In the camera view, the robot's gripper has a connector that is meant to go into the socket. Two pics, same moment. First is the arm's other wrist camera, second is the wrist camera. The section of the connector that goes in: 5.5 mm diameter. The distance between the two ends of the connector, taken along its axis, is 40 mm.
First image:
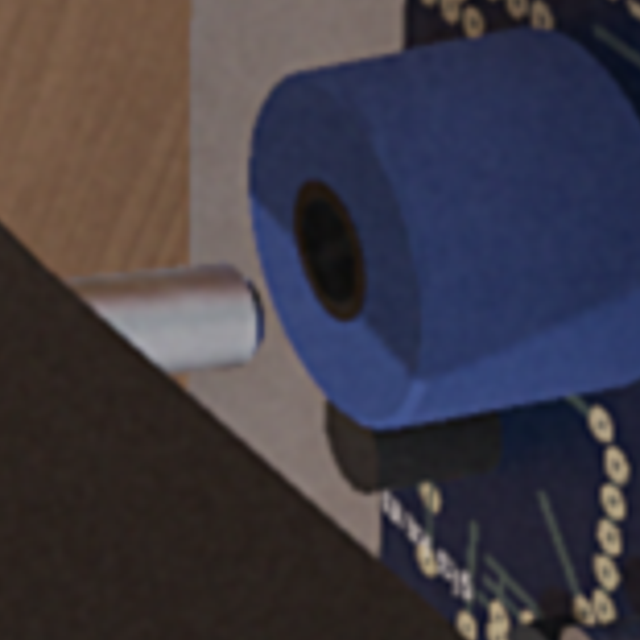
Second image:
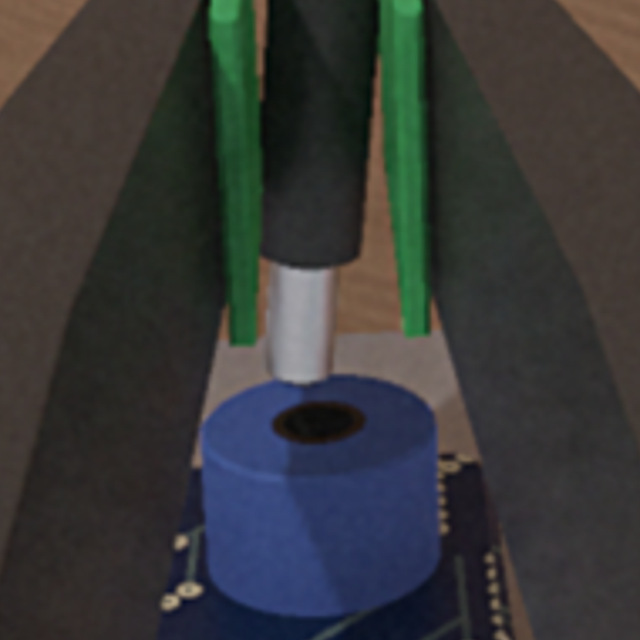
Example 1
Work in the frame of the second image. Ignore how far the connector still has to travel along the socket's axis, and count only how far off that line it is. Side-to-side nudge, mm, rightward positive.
1.5 mm
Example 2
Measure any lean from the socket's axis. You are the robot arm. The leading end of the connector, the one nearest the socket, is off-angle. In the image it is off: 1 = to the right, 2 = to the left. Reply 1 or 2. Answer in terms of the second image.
2
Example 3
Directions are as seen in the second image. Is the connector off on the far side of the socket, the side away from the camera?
No
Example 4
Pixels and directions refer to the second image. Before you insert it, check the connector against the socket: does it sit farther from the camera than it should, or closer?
Closer
